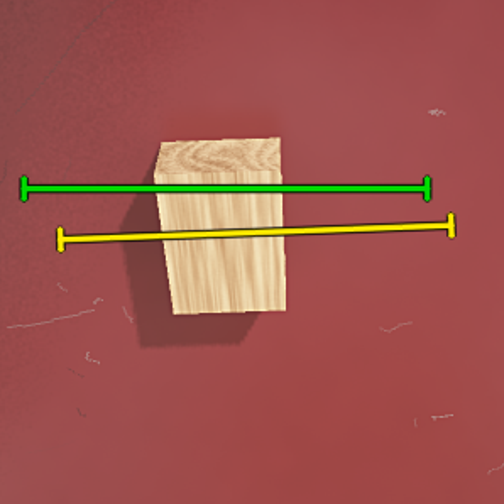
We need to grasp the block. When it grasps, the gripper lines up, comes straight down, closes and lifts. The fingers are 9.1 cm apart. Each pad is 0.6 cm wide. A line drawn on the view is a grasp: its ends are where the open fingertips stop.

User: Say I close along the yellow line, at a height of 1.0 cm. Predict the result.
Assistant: It's held firmly, and lifts cleanly.
